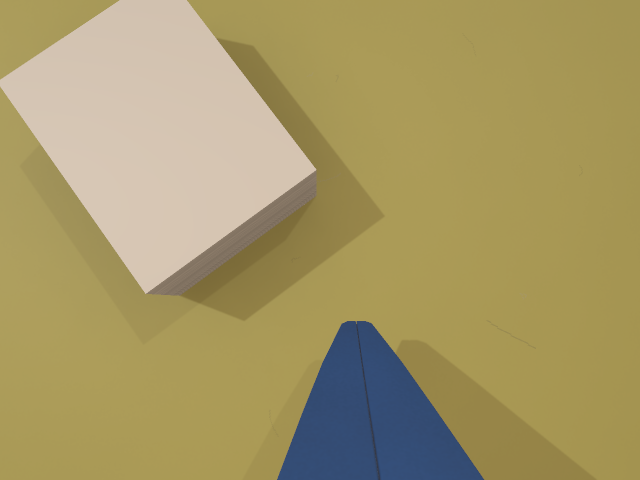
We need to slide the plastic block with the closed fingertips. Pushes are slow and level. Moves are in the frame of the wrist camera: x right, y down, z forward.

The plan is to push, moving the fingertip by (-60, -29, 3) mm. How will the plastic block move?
It slides, and turns clockwise by about 30° (seen from above).
